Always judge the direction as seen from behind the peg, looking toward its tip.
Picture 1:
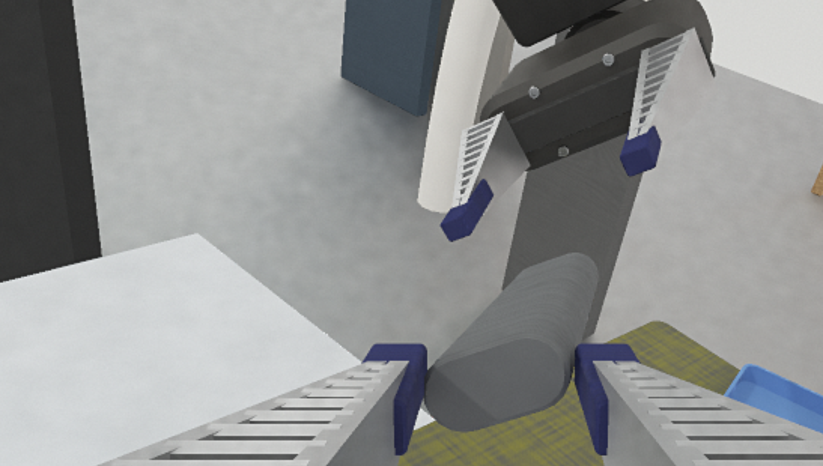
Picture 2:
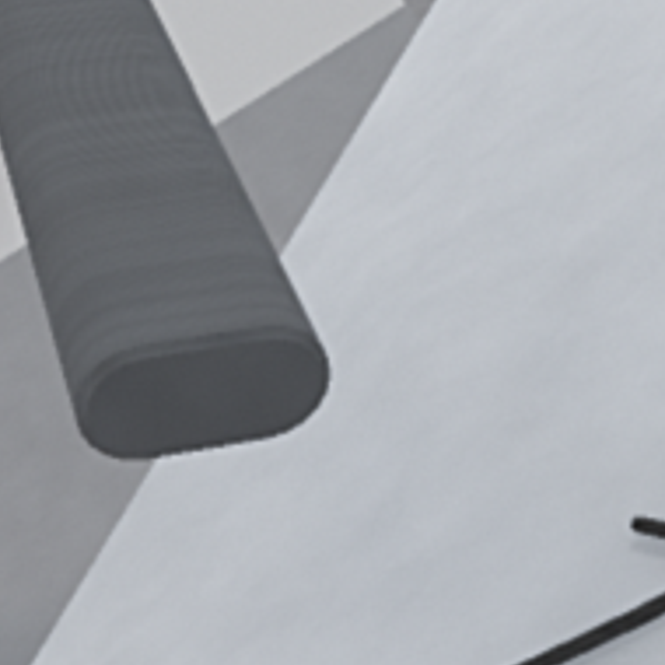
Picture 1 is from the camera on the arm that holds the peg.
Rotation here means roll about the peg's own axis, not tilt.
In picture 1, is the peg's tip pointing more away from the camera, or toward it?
away
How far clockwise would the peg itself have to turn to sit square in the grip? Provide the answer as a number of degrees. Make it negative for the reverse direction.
20.2
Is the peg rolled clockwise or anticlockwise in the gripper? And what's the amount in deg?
anticlockwise, 20.2 degrees
